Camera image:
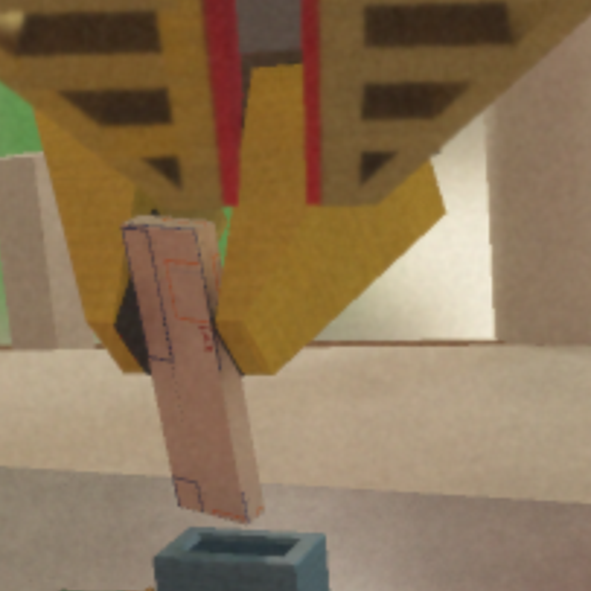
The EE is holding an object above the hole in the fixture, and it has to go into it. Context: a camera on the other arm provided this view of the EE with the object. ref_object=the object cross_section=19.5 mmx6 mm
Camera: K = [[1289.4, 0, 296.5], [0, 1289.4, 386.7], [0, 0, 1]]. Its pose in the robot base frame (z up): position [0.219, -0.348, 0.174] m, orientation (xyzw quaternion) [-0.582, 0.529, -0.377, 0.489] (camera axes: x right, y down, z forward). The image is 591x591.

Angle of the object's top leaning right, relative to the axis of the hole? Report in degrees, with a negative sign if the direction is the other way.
-4.5

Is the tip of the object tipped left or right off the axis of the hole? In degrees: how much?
Right, 4.5°

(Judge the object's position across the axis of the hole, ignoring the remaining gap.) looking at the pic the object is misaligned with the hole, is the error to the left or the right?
to the left

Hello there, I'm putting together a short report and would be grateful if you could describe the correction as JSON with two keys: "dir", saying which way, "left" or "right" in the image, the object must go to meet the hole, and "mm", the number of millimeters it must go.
{"dir": "right", "mm": 3.2}

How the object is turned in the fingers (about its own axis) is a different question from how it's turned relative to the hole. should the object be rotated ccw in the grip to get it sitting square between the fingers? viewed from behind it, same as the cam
yes

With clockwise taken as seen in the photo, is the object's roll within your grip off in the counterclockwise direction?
No

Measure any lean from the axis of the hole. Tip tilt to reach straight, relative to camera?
9.5° toward the camera.

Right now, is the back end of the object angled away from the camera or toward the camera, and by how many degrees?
Toward the camera, 9.5 degrees

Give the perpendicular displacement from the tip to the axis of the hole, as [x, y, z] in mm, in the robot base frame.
[-7.0, -5.0, 0.0]

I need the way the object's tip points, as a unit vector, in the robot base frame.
[0.18, -0.04, -0.98]

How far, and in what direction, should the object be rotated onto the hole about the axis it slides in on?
18.4 degrees counterclockwise

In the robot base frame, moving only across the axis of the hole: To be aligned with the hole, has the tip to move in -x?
Yes

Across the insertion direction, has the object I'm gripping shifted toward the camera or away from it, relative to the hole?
It has shifted away from the camera.

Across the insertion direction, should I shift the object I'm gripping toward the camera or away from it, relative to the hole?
I should shift it toward the camera.
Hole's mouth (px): (239, 544)
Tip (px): (221, 510)
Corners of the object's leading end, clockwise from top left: (178, 507), (196, 494), (265, 512), (247, 526)
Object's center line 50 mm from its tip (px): (179, 291)
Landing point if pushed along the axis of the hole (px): (223, 532)
